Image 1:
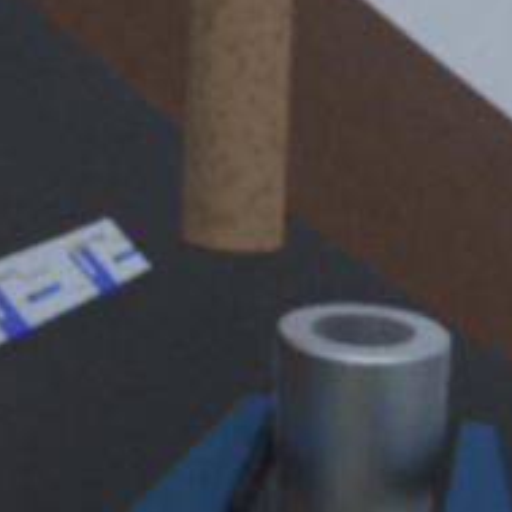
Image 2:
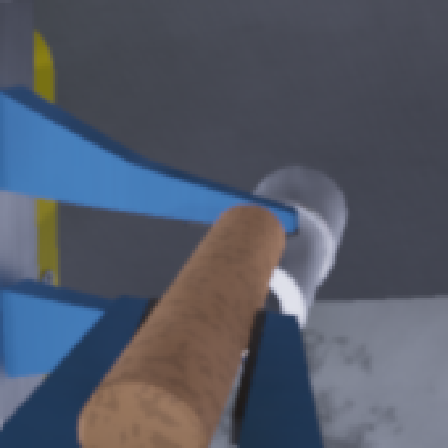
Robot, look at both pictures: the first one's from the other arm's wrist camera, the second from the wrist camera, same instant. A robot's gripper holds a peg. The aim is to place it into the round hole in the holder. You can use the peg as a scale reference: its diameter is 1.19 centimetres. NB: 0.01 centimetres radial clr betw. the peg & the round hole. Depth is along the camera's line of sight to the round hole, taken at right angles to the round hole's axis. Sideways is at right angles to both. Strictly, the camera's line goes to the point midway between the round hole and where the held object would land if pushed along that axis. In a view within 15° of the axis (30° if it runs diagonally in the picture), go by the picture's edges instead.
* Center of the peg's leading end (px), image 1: (232, 245)
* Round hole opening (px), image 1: (363, 329)
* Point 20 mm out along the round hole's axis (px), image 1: (372, 161)
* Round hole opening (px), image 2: (248, 309)
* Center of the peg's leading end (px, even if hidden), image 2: (249, 236)
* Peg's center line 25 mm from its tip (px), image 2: (227, 279)
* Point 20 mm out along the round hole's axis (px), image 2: (226, 351)
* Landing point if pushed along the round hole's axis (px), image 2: (257, 224)
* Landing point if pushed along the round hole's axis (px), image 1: (230, 306)

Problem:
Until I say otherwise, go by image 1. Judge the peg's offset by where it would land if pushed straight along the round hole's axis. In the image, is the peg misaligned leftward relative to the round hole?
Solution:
Yes

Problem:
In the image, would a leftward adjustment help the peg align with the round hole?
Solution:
No

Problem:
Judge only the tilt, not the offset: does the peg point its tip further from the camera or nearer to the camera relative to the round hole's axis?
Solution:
Nearer

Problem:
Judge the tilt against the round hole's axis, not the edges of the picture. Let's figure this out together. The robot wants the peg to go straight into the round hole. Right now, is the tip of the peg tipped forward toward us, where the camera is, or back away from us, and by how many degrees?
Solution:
Forward toward us, 3 degrees.

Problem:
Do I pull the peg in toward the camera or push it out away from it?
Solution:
Pull it in toward the camera, 5.2 mm.

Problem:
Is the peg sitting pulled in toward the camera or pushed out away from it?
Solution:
Pushed out away from the camera, 5.2 mm.

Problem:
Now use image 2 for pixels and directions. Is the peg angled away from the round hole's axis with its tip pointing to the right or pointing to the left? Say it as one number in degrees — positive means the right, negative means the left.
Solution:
-2
